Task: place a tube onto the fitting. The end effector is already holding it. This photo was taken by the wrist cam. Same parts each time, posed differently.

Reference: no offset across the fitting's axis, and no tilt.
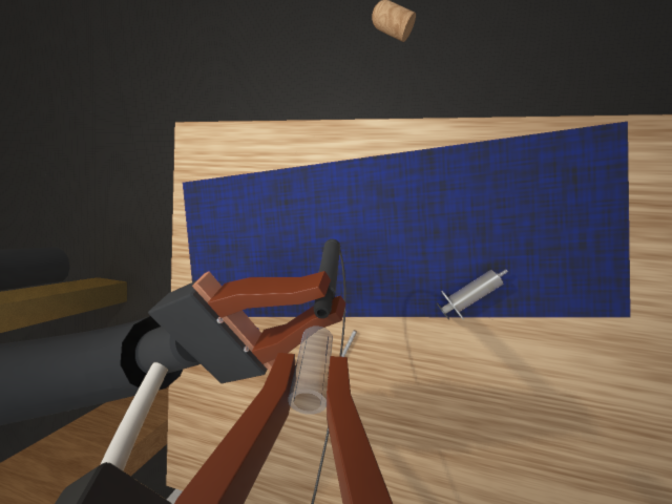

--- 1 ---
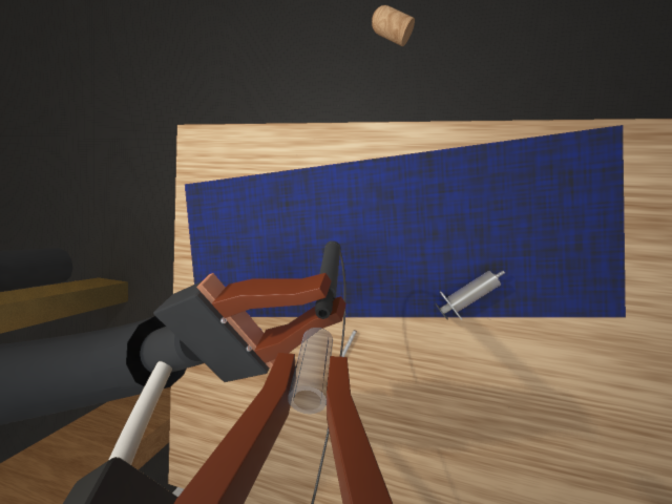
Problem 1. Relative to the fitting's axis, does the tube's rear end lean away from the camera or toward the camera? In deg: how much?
toward, 3.7°
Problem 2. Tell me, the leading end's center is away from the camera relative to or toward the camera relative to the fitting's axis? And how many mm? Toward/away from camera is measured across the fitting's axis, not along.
toward, 2.7 mm
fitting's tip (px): [322, 313]
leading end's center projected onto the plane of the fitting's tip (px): [322, 310]

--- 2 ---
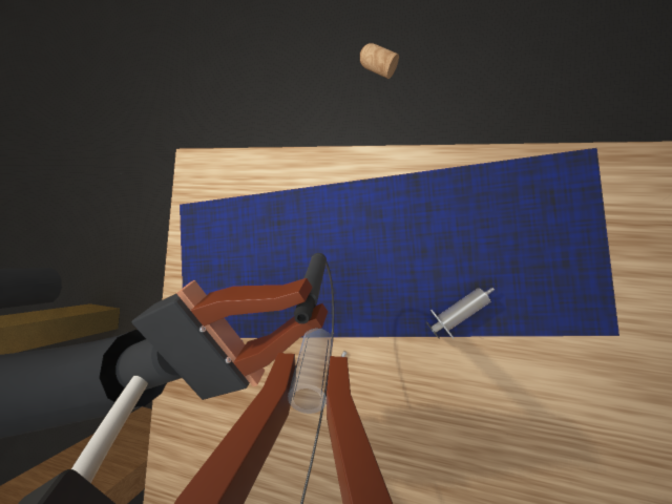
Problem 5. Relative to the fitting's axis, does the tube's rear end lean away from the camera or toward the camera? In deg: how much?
0.0°
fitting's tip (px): [301, 318]
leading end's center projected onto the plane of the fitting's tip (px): [321, 319]

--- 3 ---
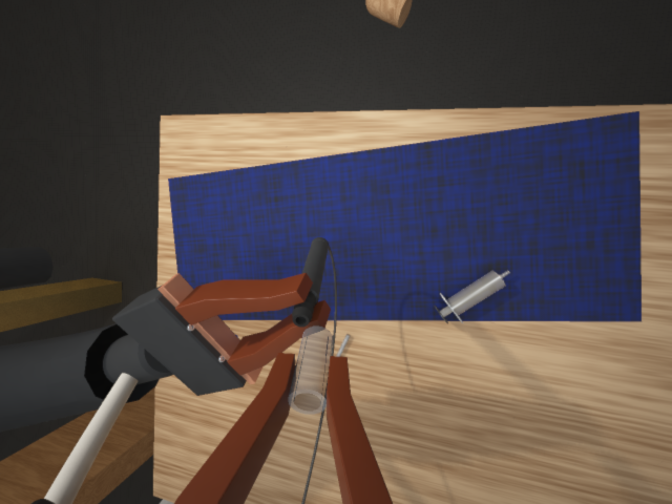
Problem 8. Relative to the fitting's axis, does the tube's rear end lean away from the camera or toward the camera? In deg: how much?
0.0°
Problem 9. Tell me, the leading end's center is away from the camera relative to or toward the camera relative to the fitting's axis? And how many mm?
away, 8.4 mm
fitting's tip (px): [300, 320]
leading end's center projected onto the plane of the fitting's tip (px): [318, 335]

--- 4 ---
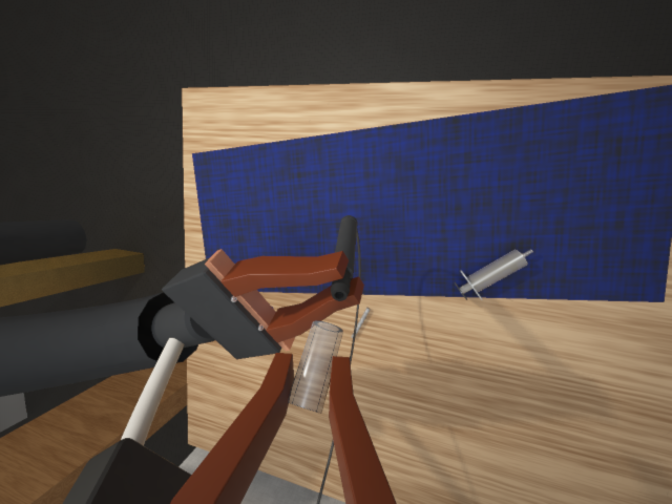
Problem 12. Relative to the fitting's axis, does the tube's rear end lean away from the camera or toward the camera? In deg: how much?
away, 28.0°
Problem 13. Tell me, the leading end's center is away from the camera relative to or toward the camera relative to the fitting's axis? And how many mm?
away, 2.4 mm
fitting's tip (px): [339, 295]
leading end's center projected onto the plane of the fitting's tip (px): [332, 297]

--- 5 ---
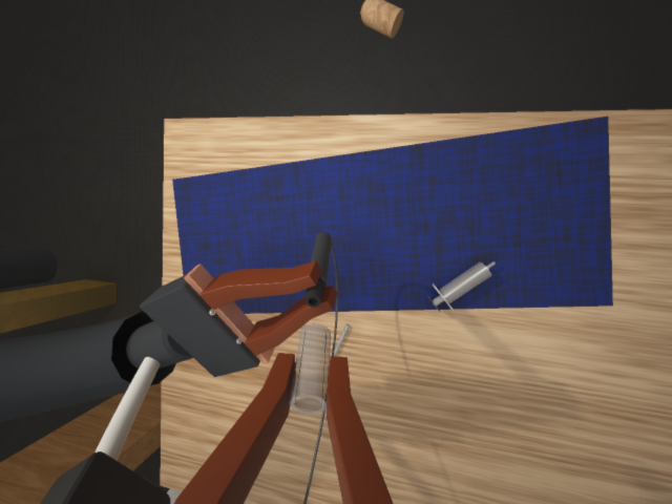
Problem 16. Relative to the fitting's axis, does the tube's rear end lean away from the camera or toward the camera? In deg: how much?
away, 7.5°
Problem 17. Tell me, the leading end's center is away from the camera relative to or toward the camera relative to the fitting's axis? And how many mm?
away, 1.2 mm
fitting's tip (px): [313, 301]
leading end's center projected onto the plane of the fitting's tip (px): [319, 304]

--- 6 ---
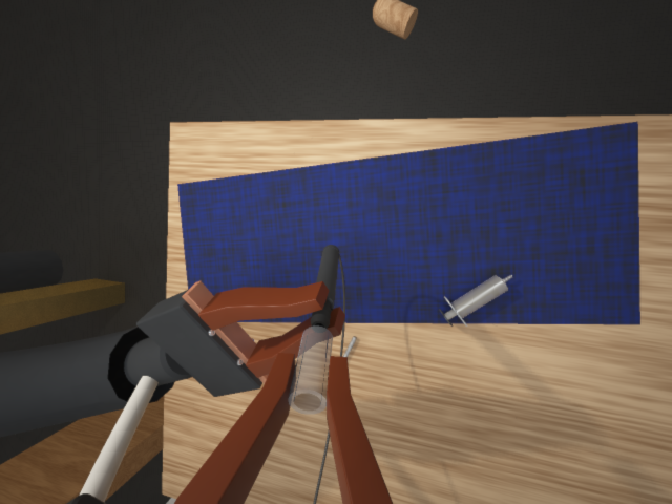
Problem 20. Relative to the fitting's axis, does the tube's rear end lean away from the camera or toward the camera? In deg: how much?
away, 0.1°
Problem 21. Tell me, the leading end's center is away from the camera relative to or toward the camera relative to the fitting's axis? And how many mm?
0.0 mm
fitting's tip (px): [319, 327]
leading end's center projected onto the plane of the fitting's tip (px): [319, 327]

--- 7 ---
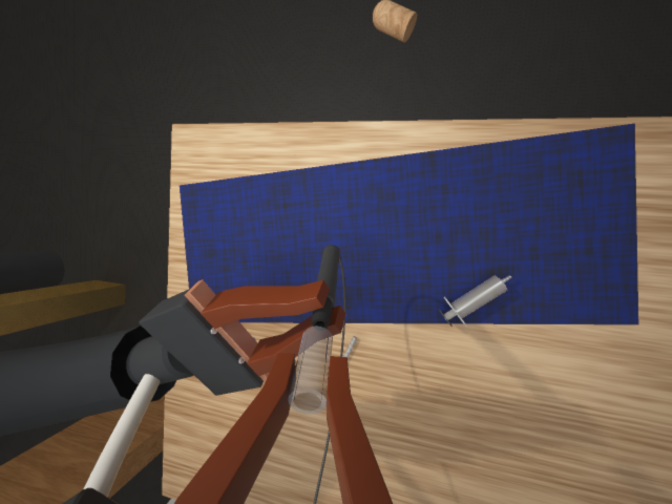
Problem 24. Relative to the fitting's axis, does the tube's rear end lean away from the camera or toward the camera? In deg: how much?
toward, 0.2°
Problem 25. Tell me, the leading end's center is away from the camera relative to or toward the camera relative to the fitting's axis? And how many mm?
toward, 0.1 mm
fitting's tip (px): [320, 324]
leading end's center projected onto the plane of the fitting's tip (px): [319, 324]
